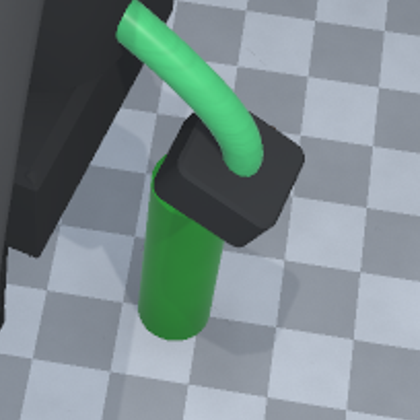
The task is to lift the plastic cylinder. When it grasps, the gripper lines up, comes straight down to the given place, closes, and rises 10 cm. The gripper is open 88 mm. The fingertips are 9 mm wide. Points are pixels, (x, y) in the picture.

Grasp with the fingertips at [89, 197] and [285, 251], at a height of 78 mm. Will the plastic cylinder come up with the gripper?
Yes.
